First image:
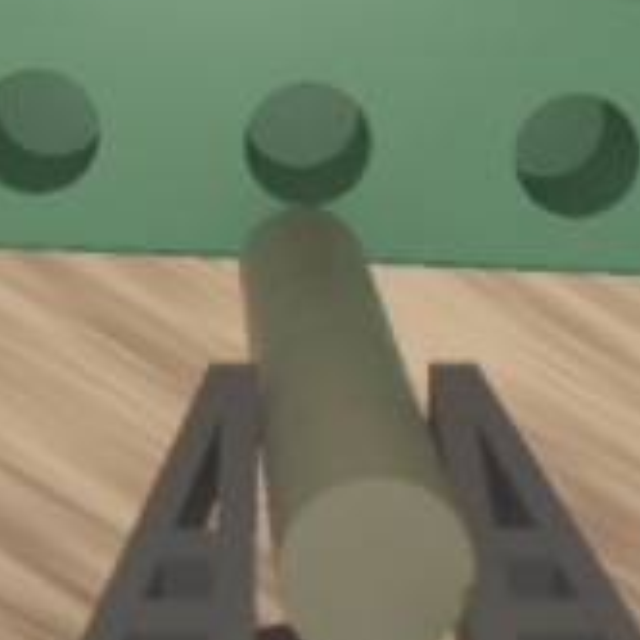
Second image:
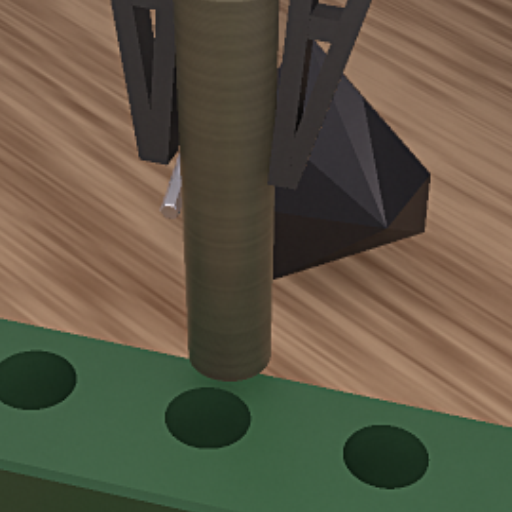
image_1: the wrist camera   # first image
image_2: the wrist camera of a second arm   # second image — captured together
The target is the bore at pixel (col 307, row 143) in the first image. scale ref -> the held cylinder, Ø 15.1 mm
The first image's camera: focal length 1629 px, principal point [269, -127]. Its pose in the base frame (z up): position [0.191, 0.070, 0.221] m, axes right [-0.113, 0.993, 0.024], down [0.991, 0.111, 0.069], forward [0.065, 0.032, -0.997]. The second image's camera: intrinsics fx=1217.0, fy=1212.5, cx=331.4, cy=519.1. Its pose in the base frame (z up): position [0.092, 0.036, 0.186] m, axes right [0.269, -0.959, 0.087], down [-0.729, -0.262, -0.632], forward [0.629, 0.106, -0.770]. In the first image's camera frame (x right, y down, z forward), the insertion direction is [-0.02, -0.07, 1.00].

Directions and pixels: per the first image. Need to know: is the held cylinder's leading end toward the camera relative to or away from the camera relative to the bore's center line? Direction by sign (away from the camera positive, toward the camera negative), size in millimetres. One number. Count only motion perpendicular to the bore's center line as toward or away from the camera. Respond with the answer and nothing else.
14.0
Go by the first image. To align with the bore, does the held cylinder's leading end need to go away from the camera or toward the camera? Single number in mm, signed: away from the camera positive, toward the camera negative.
-14.0
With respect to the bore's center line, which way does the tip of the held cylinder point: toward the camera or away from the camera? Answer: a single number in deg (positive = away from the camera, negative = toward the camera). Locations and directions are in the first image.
-1
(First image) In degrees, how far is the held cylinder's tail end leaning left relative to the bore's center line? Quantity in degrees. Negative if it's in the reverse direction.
-2
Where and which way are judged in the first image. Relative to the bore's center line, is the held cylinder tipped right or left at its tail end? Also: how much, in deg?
right, 2 degrees
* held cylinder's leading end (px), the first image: [302, 268]
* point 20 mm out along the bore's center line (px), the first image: [316, 187]
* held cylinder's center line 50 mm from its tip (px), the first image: [347, 455]
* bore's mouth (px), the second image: [207, 417]
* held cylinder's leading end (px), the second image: [229, 353]
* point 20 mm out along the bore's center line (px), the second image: [209, 333]
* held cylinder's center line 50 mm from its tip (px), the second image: [227, 106]
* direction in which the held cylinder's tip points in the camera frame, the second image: [-0.06, 0.65, 0.76]
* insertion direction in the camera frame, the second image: [-0.09, 0.63, 0.77]
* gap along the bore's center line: 2.6 mm
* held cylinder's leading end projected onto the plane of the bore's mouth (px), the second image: [229, 364]
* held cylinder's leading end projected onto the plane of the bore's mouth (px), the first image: [301, 261]
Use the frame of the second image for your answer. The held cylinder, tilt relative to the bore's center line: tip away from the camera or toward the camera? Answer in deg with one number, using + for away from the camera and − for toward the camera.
-1
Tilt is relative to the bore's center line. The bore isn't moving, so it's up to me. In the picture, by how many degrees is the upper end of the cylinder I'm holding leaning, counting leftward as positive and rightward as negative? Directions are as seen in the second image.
2°
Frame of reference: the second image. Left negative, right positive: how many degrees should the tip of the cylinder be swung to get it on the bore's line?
-2°
